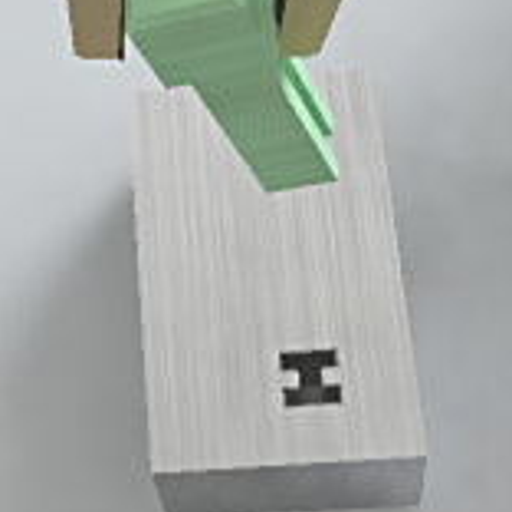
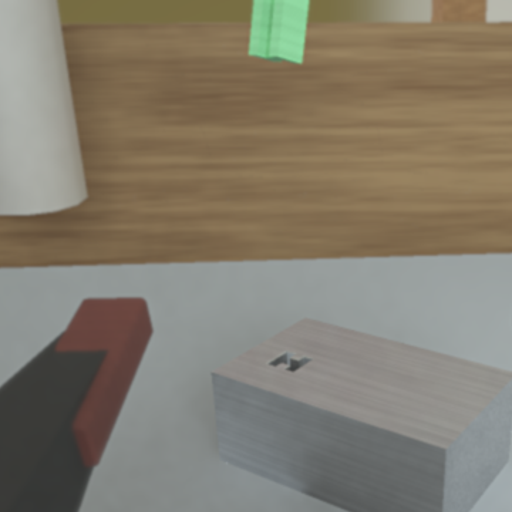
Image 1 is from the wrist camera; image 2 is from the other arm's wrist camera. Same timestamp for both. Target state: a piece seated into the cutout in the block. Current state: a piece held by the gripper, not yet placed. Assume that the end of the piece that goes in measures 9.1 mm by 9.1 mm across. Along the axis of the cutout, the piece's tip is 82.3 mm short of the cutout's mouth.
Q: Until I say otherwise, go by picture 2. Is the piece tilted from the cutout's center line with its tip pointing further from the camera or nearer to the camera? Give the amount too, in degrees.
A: 11 degrees nearer
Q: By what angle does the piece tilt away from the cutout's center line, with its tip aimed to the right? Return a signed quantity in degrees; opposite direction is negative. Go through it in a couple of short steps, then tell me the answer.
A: Tip at [275, 59]
10 mm back along its center line: [280, 15]
If it were straight, that would be at [273, 14]
The difference has a component of 6.6 px to the right
At about 4.22 px/mm, that's 6.6 / 4.22 = 1.6 mm
Its top leans asin(1.6 / 10) = 9° that way, so its tip points to the left
Answer: -9
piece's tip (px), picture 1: [299, 154]
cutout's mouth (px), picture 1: [310, 377]
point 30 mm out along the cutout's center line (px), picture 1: [306, 310]
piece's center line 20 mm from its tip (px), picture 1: [253, 80]
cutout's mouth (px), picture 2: [290, 360]
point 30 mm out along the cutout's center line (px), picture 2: [285, 262]
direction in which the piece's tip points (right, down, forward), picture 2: [-0.14, 0.96, 0.23]
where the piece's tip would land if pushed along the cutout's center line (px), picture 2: [289, 361]
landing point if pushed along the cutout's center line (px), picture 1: [311, 377]
